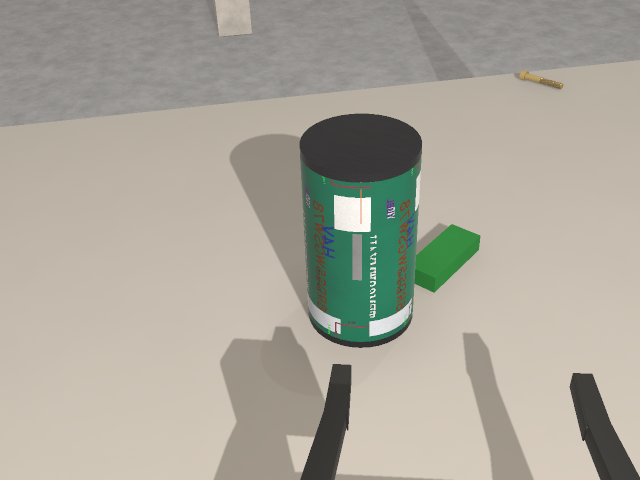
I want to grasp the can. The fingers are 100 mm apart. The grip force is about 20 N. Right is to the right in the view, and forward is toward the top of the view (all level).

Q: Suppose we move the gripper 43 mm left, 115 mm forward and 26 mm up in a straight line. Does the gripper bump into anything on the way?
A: No.
